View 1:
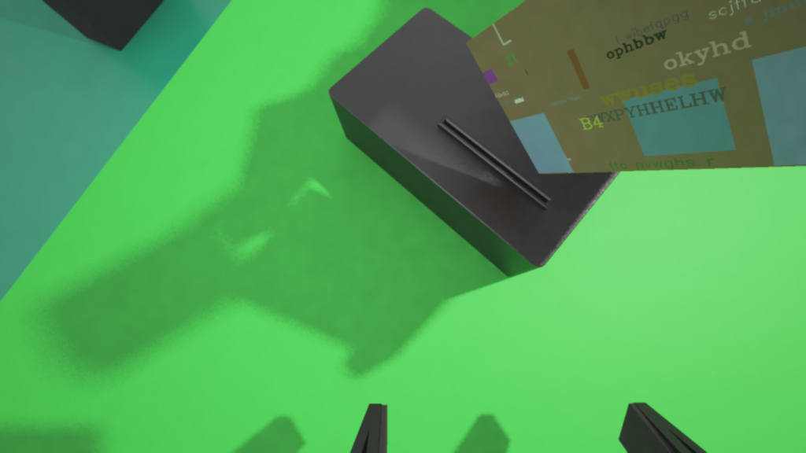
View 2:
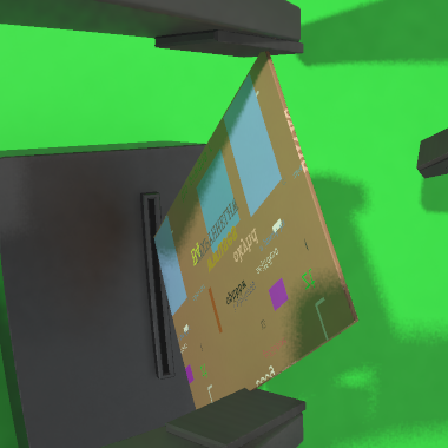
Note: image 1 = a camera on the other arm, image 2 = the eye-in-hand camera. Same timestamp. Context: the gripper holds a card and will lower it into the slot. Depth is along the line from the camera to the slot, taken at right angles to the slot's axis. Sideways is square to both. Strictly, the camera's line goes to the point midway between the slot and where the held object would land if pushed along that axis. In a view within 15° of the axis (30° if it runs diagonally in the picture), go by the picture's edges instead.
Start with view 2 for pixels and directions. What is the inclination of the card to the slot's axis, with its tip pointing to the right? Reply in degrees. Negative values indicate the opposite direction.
2
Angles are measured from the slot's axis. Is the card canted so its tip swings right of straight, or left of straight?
Right
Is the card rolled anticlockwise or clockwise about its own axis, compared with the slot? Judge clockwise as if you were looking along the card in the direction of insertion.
Clockwise
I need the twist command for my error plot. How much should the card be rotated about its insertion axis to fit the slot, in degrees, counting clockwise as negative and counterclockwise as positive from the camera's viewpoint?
3°
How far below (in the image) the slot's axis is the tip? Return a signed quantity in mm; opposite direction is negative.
5
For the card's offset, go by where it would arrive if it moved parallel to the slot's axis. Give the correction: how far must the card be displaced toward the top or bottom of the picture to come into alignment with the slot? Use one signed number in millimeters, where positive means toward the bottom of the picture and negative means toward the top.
-5 mm
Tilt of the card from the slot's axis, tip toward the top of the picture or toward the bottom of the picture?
Down
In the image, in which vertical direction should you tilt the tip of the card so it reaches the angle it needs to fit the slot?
Up
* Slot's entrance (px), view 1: [494, 159]
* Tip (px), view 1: [506, 113]
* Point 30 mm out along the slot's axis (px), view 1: [516, 116]
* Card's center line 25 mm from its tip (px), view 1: [566, 96]
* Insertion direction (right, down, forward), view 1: [0.01, 0.27, 0.96]
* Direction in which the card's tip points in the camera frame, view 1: [-0.41, -0.12, 0.91]
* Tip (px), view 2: [176, 326]
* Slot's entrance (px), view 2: [158, 289]
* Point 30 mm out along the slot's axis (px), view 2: [198, 313]
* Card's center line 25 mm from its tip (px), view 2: [202, 295]
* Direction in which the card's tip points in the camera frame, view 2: [-0.44, 0.56, 0.70]
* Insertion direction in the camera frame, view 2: [-0.57, 0.02, 0.82]
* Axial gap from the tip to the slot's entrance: 23 mm
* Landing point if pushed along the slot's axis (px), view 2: [148, 306]
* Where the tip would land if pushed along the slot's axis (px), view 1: [491, 146]
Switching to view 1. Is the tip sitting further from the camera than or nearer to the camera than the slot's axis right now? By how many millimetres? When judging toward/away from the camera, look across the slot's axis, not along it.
5 mm further
